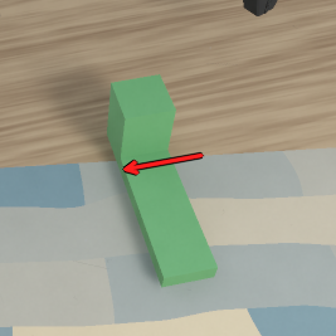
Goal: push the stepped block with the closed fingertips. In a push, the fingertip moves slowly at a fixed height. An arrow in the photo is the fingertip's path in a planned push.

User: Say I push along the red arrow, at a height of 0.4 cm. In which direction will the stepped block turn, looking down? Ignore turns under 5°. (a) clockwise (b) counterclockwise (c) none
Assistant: b
